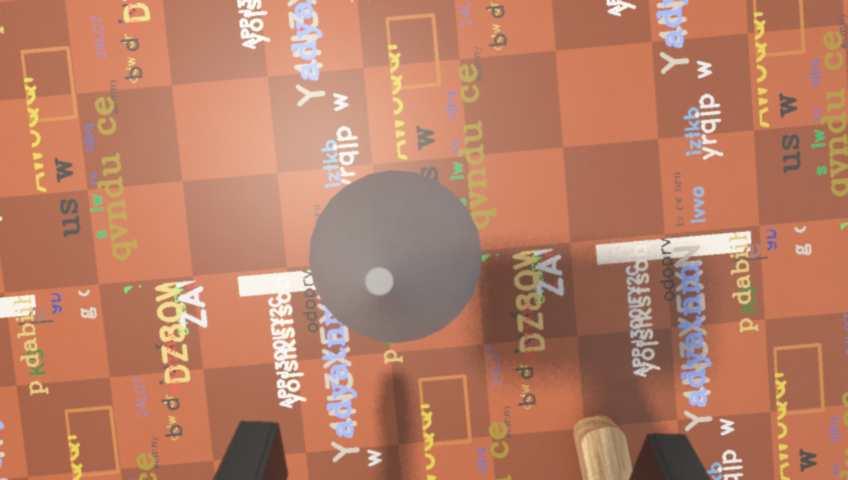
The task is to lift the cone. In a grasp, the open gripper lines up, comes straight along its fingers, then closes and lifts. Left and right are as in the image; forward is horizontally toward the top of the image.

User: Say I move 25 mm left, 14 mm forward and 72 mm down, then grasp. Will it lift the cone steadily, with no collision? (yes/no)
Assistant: no

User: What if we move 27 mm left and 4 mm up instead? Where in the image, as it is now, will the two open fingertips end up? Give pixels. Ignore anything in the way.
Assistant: [155, 457] and [521, 468]

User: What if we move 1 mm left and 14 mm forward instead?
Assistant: [278, 387] and [631, 398]
